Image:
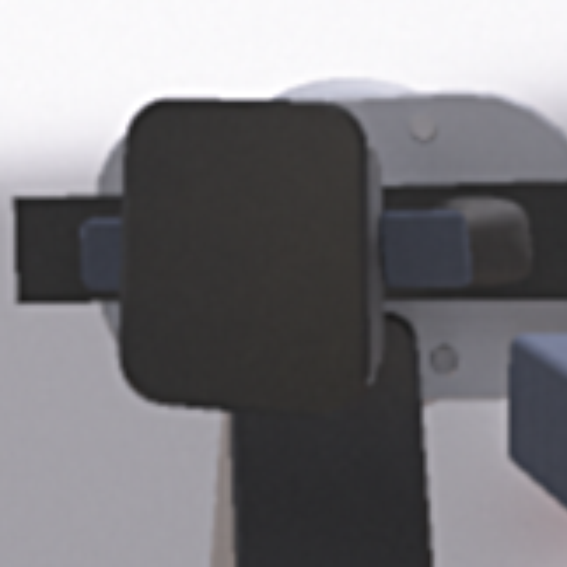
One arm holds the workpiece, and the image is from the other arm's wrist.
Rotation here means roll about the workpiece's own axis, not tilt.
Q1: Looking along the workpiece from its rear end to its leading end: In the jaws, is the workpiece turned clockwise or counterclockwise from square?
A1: Counterclockwise
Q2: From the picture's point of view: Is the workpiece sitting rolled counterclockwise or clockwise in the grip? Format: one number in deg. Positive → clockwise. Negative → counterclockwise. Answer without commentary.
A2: 4
